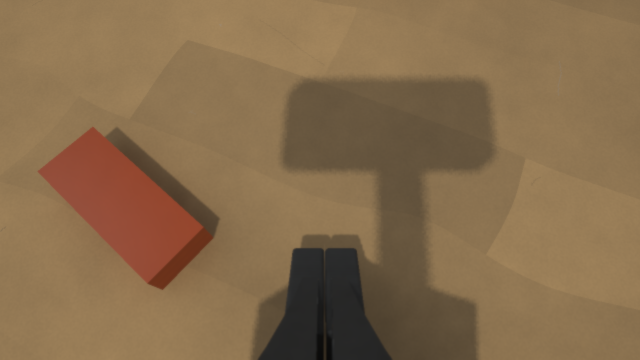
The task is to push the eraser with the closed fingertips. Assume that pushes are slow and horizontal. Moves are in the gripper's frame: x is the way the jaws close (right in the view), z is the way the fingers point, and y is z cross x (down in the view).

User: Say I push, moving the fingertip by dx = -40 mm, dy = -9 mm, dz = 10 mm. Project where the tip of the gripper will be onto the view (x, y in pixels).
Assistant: [192, 226]

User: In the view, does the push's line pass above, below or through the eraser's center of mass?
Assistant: Through it

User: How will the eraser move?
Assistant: It slides along with almost no turn.

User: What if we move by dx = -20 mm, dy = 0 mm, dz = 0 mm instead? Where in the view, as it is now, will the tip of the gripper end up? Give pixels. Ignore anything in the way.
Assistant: [257, 270]

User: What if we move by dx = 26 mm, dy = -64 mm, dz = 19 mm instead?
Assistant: [421, 29]
